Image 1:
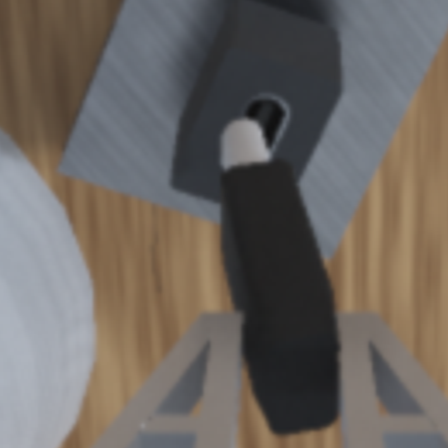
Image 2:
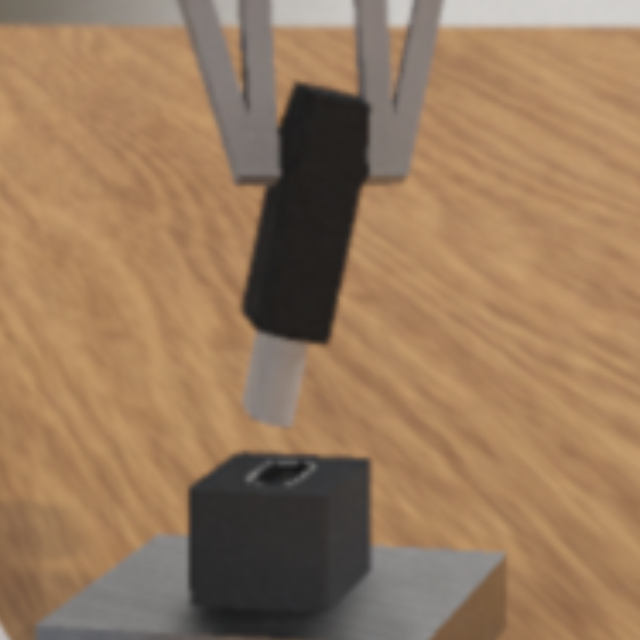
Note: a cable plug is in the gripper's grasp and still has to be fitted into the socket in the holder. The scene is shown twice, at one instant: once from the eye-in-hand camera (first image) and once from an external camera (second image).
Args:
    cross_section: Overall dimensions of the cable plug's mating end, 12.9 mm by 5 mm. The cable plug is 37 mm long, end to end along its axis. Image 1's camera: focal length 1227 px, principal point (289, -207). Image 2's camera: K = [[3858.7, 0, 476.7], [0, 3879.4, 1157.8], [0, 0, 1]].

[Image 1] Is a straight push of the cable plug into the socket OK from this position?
No. Swing the cable plug's tail end 12.1° to the left, pivoting on its tip. Turn it 21.7° clockwise, as seen from its tail end. Shift the cable plug 2 mm to the right and 1 mm away from the viewer. Then guide it straight in.
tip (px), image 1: (241, 159)
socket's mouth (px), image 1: (255, 137)
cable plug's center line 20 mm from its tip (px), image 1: (271, 267)
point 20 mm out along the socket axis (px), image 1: (250, 238)
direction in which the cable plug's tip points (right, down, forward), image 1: [-0.21, -0.35, 0.91]
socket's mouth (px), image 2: (281, 473)
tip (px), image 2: (266, 416)
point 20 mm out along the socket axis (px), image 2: (280, 299)
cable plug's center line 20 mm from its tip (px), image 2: (301, 244)
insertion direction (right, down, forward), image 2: [-0.01, 0.94, 0.35]
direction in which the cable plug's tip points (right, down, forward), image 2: [-0.22, 0.92, 0.32]
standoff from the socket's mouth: 6 mm
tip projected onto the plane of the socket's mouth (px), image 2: (266, 471)
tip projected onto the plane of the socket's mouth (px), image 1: (243, 129)

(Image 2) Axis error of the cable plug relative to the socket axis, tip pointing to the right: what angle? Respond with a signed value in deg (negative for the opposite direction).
-12.0

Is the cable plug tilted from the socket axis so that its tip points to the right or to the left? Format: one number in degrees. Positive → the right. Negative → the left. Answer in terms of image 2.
-12.0
